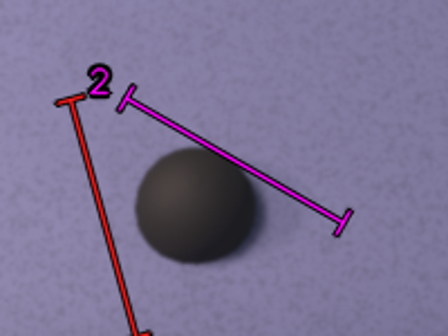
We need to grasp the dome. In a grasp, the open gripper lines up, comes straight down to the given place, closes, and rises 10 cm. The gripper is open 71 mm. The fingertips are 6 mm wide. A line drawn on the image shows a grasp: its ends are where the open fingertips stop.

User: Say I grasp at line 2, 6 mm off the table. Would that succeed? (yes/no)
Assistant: no
